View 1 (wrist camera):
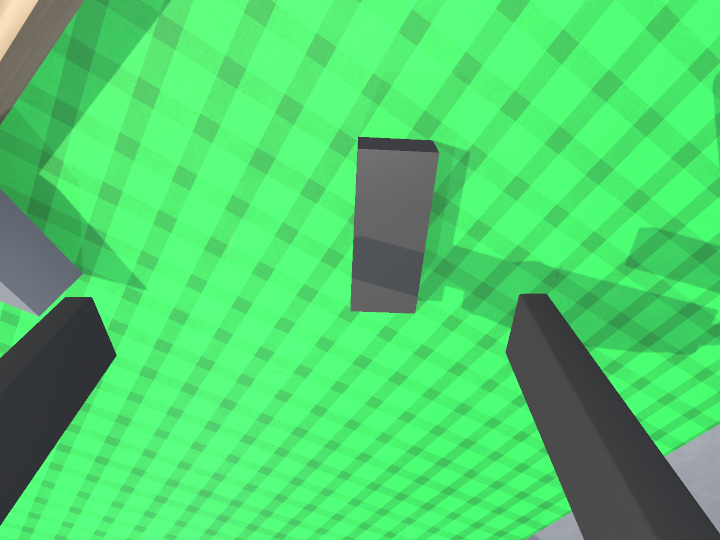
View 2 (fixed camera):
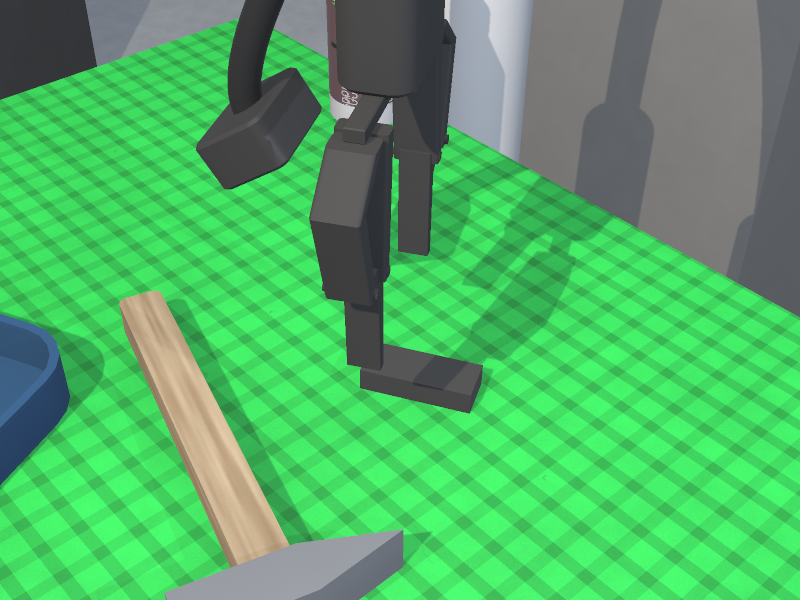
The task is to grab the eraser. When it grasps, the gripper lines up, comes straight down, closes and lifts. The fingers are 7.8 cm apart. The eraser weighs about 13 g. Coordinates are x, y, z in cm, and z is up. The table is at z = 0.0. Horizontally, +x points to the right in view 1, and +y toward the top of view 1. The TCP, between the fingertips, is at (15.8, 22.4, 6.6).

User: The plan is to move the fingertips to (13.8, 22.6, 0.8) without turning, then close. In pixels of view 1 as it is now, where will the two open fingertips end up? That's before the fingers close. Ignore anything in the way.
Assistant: (133, 202) and (389, 200)

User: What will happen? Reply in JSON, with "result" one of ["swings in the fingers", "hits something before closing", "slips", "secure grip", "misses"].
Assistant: {"result": "hits something before closing"}

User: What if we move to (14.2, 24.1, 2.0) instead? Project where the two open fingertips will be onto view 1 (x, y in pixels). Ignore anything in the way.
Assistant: (110, 163) and (407, 160)

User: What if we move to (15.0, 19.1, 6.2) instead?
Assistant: (125, 423) and (446, 421)
